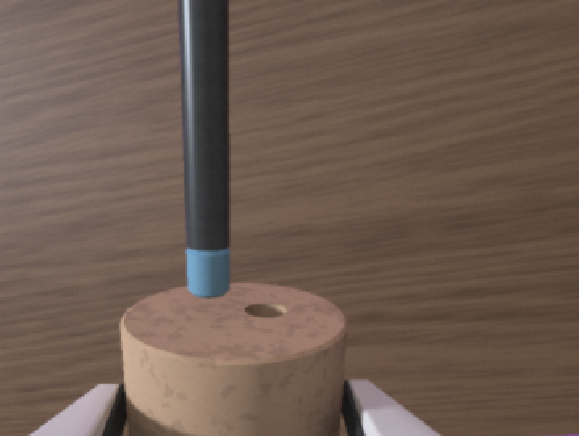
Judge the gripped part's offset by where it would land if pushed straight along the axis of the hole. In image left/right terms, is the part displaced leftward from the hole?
Yes
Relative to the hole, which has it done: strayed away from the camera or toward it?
toward
